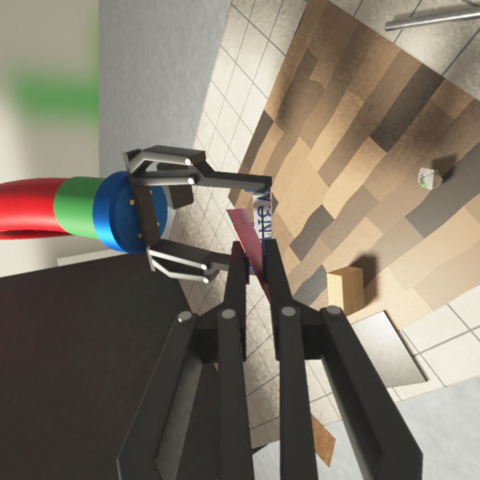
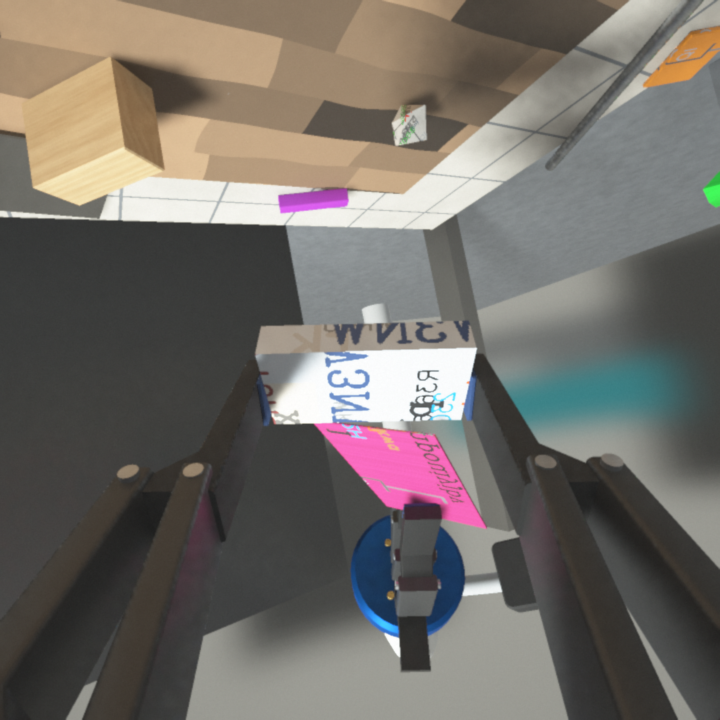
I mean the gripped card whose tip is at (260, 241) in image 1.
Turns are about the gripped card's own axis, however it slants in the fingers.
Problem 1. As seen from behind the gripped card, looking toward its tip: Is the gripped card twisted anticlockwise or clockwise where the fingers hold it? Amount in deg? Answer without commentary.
anticlockwise, 22°
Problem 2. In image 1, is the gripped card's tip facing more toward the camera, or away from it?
away
